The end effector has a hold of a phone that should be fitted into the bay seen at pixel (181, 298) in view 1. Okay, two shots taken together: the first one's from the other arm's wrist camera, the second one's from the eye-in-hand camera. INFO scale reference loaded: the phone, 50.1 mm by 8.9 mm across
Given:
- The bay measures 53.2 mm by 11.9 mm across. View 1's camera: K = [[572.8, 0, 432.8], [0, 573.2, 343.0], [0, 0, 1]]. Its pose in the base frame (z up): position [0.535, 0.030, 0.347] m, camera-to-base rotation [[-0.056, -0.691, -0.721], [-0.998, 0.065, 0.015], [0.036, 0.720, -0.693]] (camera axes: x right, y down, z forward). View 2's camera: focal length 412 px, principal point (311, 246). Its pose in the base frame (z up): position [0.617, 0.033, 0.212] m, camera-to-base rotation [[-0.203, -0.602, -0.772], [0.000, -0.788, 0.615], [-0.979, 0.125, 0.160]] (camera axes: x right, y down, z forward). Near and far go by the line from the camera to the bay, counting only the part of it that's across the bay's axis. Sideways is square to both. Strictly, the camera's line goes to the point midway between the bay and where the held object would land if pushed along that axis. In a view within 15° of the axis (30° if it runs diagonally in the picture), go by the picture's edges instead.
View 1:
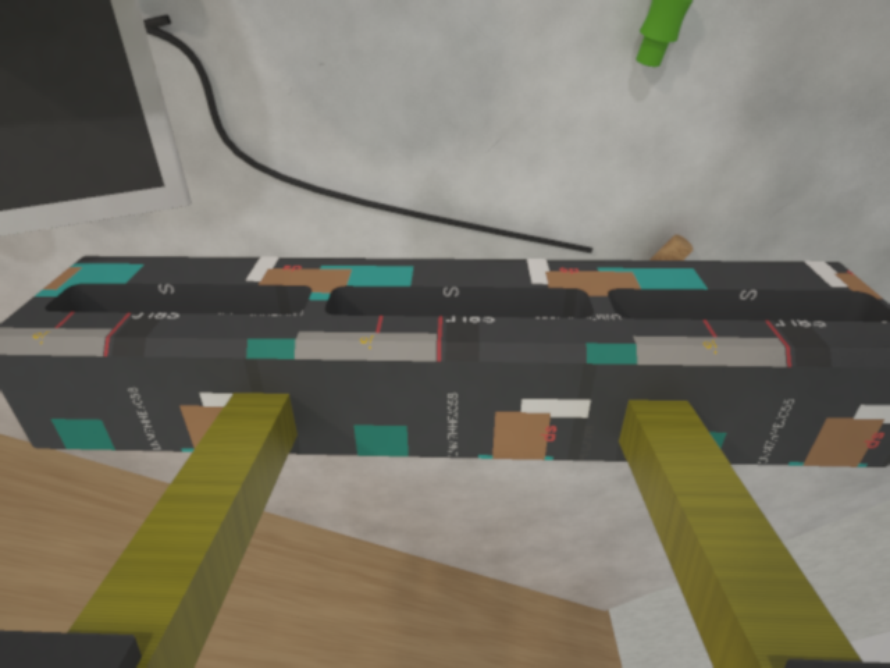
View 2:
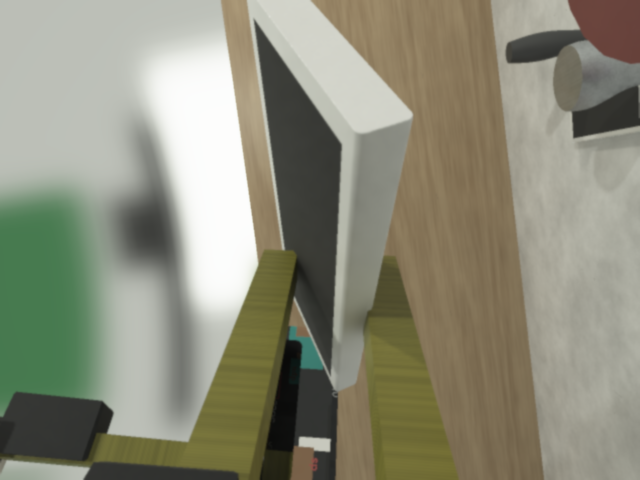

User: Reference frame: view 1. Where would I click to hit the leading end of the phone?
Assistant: (68, 218)
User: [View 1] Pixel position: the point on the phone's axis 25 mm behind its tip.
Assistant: (17, 93)
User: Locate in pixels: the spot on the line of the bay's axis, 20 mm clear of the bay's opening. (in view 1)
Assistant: (152, 204)
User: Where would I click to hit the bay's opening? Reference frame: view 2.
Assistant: (282, 404)
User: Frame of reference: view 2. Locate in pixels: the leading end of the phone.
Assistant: (319, 329)
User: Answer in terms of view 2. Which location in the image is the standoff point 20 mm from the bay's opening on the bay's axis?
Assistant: (278, 389)
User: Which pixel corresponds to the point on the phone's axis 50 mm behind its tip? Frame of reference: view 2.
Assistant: (318, 261)
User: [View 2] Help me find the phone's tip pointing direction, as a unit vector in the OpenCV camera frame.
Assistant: [0.02, 0.57, 0.82]
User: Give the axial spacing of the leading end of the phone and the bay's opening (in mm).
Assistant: 12 mm
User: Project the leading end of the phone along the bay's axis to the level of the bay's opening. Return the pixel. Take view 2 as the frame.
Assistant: (319, 341)
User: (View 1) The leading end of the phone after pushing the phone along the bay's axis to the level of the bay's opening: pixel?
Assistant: (88, 268)
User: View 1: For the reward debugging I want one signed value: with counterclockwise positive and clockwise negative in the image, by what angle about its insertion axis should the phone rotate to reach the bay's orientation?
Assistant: -27°
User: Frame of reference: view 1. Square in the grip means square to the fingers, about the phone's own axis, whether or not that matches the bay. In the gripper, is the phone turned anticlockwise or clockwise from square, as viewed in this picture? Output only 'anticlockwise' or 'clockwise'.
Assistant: anticlockwise
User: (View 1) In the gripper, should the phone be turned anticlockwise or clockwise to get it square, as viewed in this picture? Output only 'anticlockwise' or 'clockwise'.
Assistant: clockwise
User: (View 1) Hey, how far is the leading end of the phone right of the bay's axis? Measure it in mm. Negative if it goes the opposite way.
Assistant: -15
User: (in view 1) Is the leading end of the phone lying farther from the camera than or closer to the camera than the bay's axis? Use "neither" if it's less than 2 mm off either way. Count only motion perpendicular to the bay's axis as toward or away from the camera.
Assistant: farther
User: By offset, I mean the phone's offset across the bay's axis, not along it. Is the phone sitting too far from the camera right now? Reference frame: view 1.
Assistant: Yes
